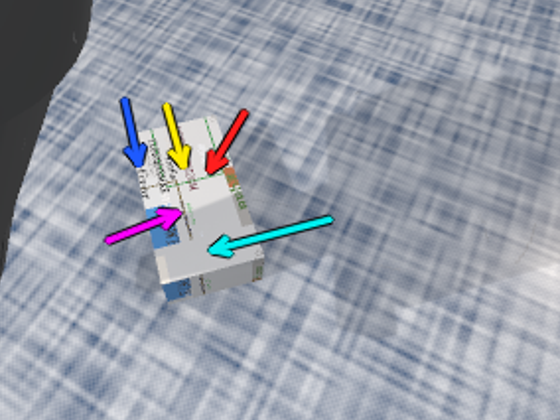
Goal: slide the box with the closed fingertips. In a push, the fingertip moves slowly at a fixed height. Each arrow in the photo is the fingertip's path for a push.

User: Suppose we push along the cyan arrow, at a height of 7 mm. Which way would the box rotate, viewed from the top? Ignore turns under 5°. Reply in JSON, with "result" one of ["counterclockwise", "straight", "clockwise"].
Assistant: {"result": "clockwise"}

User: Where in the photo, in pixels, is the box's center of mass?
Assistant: (193, 204)

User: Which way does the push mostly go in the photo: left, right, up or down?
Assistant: left
